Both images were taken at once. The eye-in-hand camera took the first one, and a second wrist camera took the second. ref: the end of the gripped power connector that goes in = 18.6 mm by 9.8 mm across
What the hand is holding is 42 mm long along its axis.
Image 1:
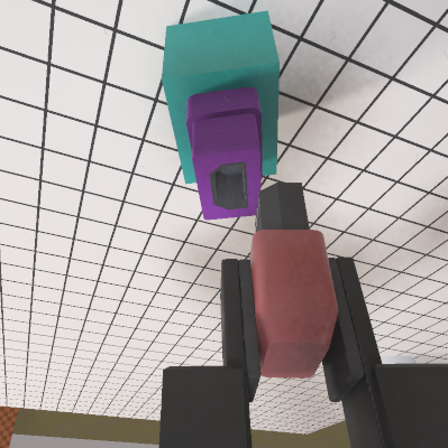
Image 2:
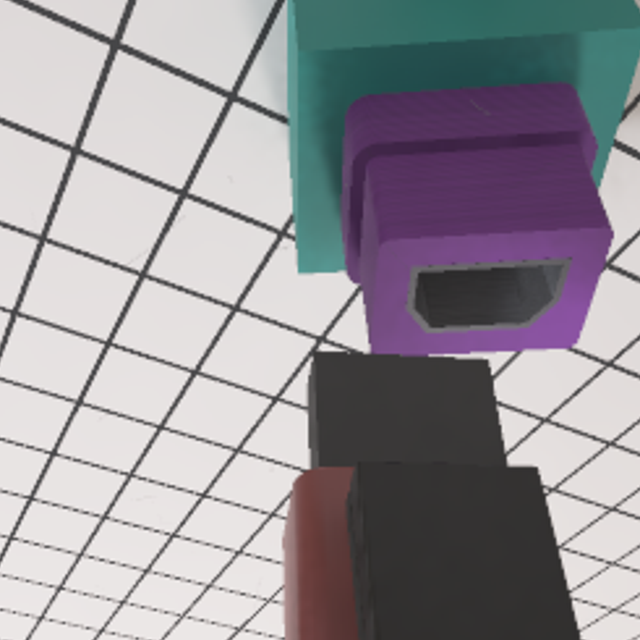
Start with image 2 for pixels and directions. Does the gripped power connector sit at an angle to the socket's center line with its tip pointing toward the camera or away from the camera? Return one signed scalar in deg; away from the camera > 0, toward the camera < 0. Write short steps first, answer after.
If it were straight, the gripped power connector would be seen about 47° from end-on
It's seen about 49° from end-on
Its tail end leans 49 - 47 = 2° away from the camera, so its tip points toward the camera
Final answer: -2

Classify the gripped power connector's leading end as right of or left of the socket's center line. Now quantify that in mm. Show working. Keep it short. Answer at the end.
Tip at (391, 384), socket at (483, 297)
Gap along the axis ≈ 26.4 mm
Pushed straight in, it lands at (369, 230)
Its miss has a component of 99.5 px left
Scale that way ≈ 7.93 px/mm
Offset = 99.5 / 7.93 = 12.5 mm
Final answer: left, 12.5 mm

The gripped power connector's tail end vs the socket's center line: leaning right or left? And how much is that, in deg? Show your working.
Tip at (391, 384)
10 mm back along its center line: (399, 457)
If it were straight, that would be at (402, 455)
The difference has a component of 3.3 px left
At about 9.8 px/mm, that's 3.3 / 9.8 = 0.3 mm
Its tail end leans asin(0.3 / 10) = 2° that way, so its tip points right
Final answer: left, 2 deg

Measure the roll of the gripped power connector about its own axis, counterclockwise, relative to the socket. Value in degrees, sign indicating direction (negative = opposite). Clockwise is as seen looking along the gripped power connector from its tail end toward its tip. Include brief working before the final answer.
Across its tip, its midline runs from (307, 380) to (475, 388)
Matched to the socket, that would run from (306, 386) to (477, 381)
So it's rolled about 7° clockwise
Final answer: -7

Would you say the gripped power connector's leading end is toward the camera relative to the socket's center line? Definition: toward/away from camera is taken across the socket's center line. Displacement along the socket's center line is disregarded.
yes
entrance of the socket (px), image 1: (229, 188)
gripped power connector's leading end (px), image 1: (275, 209)
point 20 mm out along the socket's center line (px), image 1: (232, 234)
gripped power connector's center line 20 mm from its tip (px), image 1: (282, 272)
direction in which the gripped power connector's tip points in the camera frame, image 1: [0.04, -0.81, 0.59]
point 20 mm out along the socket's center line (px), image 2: (510, 407)
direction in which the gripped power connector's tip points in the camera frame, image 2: [0.02, -0.84, 0.54]
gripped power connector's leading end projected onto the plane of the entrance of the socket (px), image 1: (265, 143)

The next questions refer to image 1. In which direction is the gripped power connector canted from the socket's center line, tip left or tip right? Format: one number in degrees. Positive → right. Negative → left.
2

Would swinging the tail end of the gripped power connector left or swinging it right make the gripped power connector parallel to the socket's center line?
right
